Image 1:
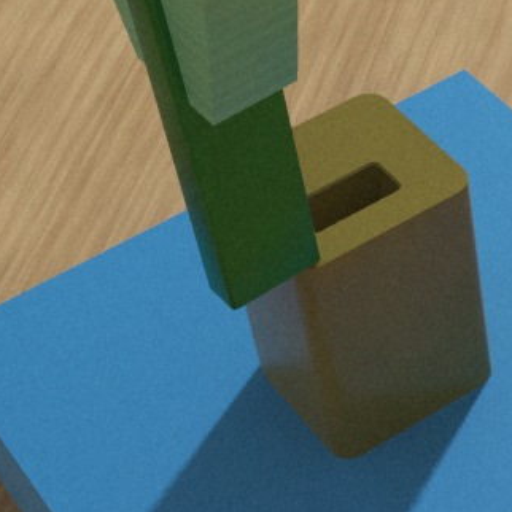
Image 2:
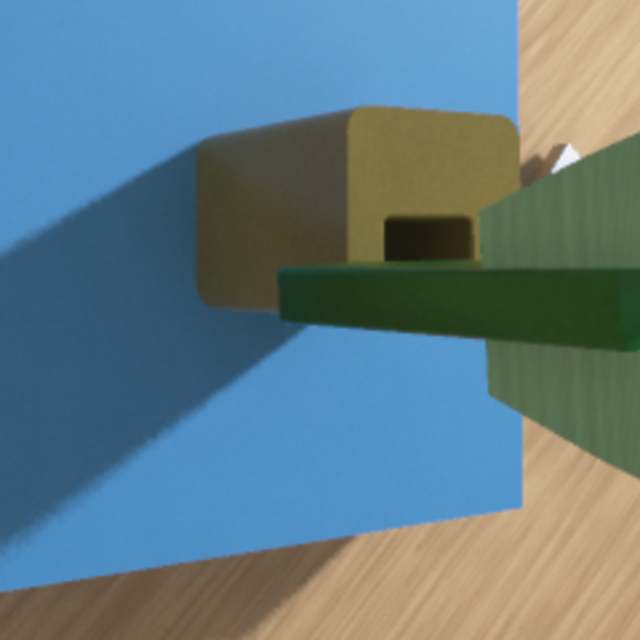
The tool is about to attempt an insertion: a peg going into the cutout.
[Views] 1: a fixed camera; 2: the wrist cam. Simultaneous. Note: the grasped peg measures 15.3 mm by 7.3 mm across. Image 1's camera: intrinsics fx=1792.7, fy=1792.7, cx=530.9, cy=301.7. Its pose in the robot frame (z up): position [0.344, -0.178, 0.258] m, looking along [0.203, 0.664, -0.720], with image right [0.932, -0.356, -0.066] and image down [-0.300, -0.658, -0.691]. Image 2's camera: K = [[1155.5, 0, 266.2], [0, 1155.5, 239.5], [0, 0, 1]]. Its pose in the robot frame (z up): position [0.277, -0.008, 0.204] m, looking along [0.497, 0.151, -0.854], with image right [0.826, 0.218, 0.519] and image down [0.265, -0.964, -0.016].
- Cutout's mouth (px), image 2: [429, 243]
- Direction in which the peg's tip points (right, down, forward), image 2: [-0.51, 0.02, 0.86]
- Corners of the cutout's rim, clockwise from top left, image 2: [385, 216], [471, 217], [472, 270], [385, 271]

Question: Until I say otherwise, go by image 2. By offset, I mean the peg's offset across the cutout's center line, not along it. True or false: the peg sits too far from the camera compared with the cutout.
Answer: False
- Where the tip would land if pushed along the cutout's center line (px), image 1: [265, 272]
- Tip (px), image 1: [265, 271]

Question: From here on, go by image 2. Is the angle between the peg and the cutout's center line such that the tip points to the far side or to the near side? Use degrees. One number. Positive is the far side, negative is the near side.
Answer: +0.3

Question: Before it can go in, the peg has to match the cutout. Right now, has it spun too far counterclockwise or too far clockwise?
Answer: counterclockwise

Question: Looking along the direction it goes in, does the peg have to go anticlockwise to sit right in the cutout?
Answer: No
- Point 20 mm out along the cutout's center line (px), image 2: [532, 241]
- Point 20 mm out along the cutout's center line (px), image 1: [324, 93]
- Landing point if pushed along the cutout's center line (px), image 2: [327, 291]

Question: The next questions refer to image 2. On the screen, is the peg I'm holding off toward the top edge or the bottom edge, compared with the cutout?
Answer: bottom

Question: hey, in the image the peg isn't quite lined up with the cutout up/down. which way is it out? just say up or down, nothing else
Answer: down
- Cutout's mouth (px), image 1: [344, 196]
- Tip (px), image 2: [327, 291]
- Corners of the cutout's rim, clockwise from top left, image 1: [287, 206], [374, 161], [401, 186], [313, 233]

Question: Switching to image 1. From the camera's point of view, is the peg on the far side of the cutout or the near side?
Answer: The near side

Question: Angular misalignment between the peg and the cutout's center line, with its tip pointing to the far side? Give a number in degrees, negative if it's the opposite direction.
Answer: +0.1
